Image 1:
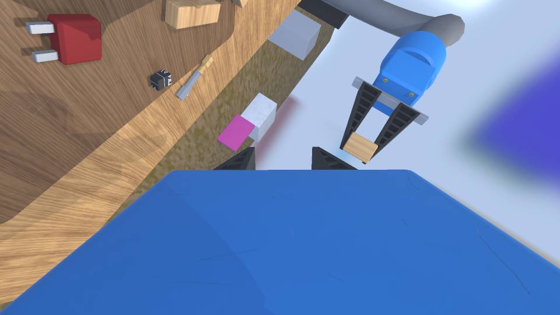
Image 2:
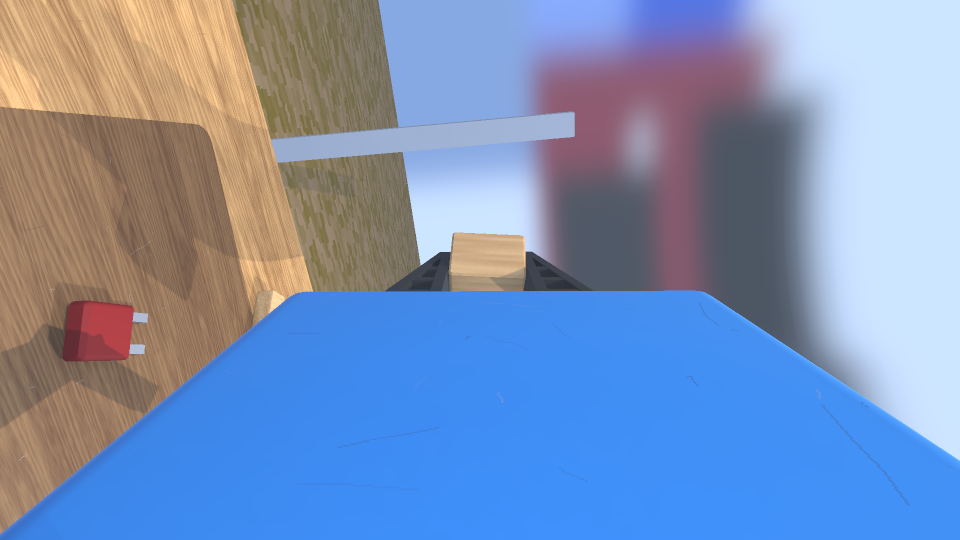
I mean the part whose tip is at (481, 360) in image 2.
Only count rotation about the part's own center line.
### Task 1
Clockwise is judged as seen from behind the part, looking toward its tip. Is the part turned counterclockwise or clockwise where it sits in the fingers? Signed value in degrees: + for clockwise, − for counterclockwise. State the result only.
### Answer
+2.4
